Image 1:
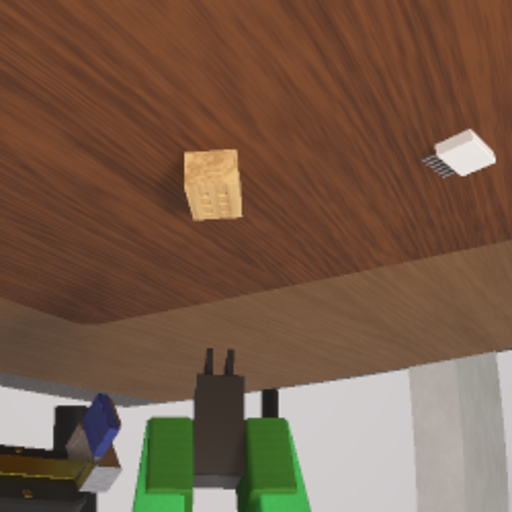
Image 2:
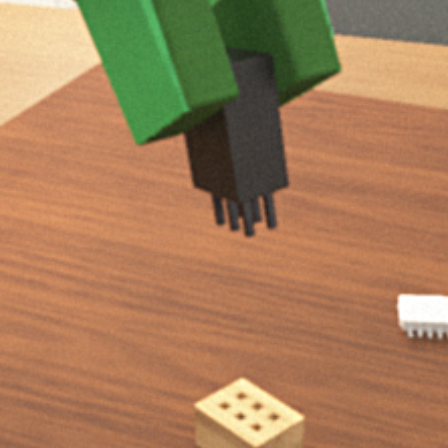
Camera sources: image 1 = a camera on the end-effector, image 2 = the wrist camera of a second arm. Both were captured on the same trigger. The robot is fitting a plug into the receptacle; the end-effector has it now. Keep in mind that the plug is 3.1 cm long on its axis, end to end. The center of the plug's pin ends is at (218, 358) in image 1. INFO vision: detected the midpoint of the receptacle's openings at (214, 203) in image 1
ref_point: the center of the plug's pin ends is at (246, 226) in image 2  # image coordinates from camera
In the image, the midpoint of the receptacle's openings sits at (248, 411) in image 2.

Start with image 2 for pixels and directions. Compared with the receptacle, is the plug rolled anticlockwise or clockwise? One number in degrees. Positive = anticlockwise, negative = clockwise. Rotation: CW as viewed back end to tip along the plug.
-9
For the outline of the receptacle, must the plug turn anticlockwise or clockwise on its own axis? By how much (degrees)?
anticlockwise, 9°
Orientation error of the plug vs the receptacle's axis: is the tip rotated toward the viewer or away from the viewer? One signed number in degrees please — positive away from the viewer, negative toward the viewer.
-8
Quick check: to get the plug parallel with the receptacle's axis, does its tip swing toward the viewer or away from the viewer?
away
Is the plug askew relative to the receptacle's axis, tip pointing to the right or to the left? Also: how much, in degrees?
right, 9°
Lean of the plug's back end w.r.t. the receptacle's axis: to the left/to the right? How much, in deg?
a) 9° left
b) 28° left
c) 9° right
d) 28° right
a
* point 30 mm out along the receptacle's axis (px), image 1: (217, 306)
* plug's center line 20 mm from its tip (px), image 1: (216, 435)
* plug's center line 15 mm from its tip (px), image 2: (234, 148)
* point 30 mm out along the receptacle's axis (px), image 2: (249, 291)
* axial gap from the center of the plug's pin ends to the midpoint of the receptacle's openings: 44.1 mm
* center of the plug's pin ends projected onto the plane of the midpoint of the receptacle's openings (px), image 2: (245, 409)
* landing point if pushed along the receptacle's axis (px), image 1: (214, 201)
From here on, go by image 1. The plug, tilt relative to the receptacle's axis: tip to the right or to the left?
right
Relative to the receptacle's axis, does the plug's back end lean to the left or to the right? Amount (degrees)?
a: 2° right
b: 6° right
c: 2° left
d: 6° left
c
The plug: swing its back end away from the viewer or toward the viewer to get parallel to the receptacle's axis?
away
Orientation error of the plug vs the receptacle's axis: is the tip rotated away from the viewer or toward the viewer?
away
